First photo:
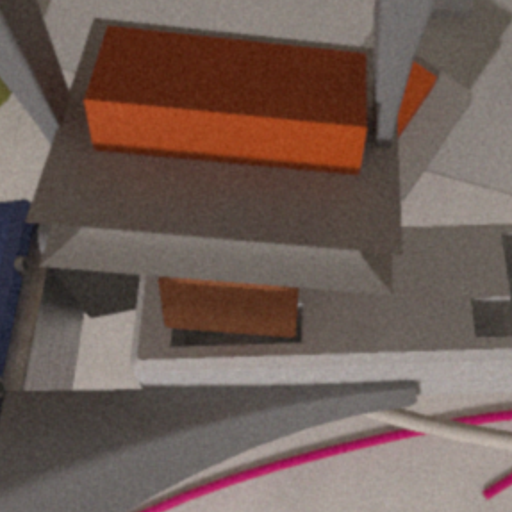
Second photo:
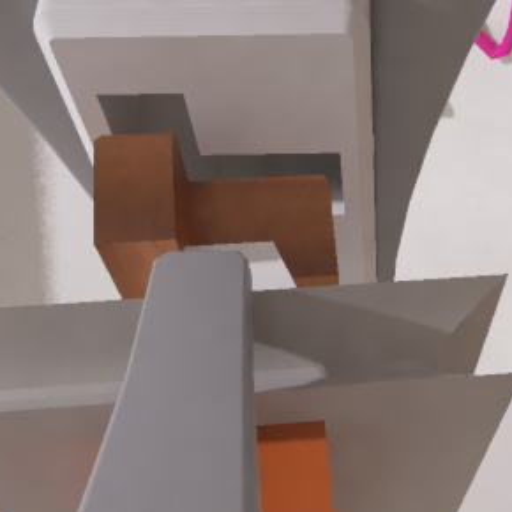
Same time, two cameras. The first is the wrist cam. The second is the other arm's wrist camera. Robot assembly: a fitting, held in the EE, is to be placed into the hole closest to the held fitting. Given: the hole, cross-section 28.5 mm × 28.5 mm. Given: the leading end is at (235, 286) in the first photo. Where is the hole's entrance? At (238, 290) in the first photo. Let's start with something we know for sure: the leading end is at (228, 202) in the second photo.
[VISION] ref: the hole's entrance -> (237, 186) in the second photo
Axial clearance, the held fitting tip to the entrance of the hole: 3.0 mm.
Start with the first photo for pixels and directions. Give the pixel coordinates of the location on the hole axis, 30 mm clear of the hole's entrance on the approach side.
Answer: (217, 196)

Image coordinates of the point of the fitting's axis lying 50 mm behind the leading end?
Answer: (233, 84)

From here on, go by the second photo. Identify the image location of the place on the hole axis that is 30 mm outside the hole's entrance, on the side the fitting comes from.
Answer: (223, 373)

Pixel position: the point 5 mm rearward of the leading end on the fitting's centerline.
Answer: (230, 234)

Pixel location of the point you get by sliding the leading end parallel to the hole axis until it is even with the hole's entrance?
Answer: (230, 185)

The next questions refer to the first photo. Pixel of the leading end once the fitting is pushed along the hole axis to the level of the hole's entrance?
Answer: (237, 294)

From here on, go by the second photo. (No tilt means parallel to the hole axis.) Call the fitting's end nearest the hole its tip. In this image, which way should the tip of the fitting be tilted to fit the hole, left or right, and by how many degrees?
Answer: Right, 6.7 degrees

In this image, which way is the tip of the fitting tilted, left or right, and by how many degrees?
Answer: Left, 6.7 degrees

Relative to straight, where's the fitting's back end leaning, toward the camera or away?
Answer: It's leaning away from the camera.

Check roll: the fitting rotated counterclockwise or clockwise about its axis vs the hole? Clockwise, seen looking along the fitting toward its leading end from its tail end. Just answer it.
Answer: Clockwise

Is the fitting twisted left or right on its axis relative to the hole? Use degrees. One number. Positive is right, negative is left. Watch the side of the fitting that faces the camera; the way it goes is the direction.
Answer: 2.5
